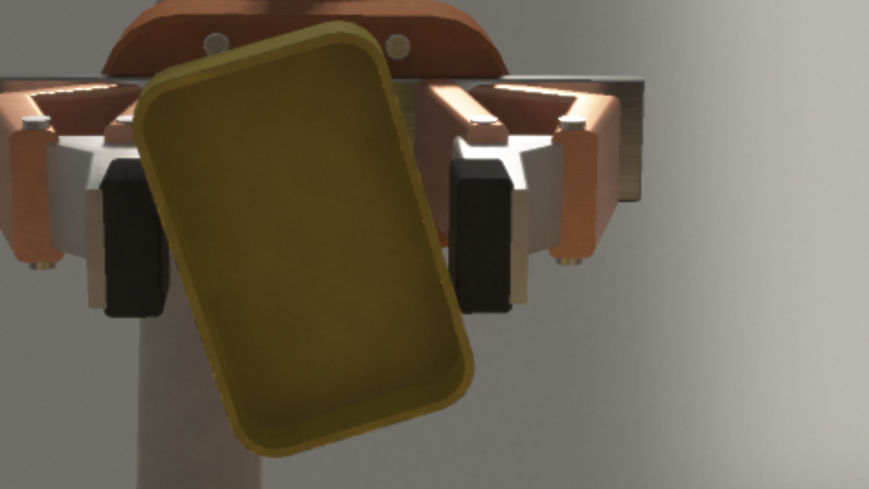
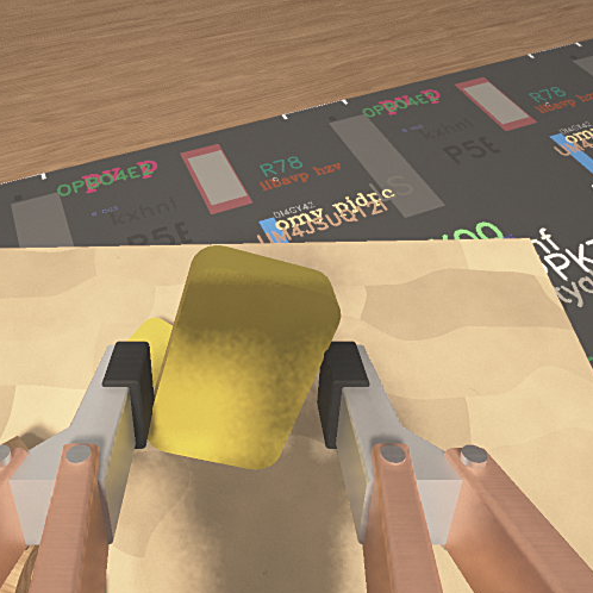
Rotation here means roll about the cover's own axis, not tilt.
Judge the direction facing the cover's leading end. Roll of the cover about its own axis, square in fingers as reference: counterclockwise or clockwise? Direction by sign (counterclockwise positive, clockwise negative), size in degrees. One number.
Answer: 16
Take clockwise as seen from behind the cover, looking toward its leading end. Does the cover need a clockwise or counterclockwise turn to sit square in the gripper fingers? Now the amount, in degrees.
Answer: Counterclockwise, 16 degrees
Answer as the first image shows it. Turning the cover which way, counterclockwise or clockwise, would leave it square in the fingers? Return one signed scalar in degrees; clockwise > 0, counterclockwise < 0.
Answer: 16
